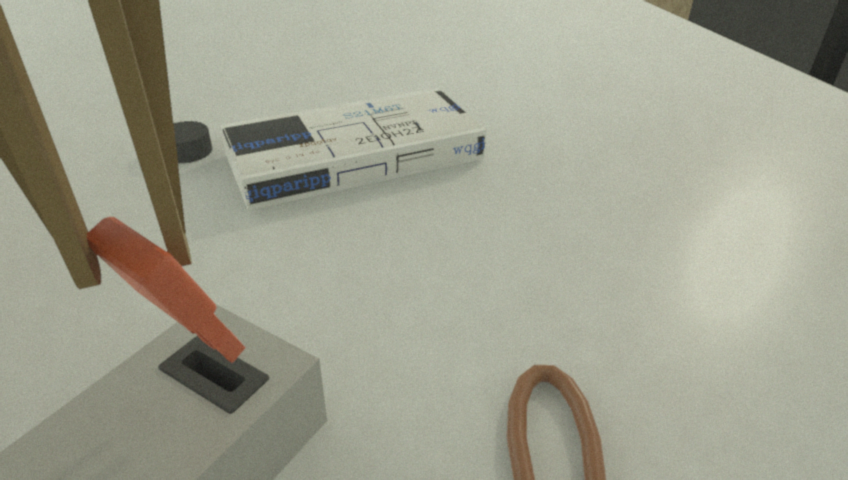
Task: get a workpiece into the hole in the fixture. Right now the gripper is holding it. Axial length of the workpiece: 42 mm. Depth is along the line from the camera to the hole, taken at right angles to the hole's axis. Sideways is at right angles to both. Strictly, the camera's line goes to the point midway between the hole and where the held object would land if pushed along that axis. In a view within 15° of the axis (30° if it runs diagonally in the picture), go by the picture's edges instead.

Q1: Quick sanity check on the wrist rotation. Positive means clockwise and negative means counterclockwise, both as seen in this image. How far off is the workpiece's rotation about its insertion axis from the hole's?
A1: 5°
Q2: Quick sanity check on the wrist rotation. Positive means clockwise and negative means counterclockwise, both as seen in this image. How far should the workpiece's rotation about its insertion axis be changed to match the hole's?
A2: -5°
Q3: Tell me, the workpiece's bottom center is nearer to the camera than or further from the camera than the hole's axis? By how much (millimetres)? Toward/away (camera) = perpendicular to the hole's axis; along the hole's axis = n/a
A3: 4.8 mm nearer
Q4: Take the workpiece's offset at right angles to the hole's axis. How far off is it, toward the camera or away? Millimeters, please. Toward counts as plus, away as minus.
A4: +4.8 mm
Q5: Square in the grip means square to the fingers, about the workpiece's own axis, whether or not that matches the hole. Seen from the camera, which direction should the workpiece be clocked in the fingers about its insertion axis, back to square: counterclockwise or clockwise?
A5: clockwise
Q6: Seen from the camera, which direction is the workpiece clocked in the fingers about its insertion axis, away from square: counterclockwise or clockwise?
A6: counterclockwise
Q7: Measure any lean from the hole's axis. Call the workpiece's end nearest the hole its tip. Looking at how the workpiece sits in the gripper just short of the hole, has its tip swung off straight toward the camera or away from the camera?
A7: Its tip has swung 11° away from the camera.
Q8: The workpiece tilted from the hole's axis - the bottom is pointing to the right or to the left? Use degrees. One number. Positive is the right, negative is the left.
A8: 17
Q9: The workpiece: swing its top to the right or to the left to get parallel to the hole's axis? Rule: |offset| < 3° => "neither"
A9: Right
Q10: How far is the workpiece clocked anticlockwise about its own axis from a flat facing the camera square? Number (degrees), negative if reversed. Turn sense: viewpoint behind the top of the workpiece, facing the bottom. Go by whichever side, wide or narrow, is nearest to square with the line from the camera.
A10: 7
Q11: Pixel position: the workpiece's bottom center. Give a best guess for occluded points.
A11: (217, 339)
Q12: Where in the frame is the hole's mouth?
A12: (212, 370)
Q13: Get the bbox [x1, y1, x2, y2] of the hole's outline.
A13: [179, 348, 247, 393]
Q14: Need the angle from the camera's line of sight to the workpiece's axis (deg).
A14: 39
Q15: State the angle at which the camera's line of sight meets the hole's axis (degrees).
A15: 44
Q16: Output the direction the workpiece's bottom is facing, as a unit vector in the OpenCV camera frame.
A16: [0.18, 0.57, 0.80]
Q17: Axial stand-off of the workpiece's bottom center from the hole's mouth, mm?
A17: 15.3 mm
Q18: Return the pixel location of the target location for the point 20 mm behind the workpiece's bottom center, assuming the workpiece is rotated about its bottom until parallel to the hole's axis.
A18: (201, 279)
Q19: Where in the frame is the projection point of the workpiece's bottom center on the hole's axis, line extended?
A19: (201, 330)
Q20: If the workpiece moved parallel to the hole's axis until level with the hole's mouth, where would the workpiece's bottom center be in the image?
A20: (227, 379)
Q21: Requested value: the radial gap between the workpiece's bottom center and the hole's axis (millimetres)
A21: 5.6
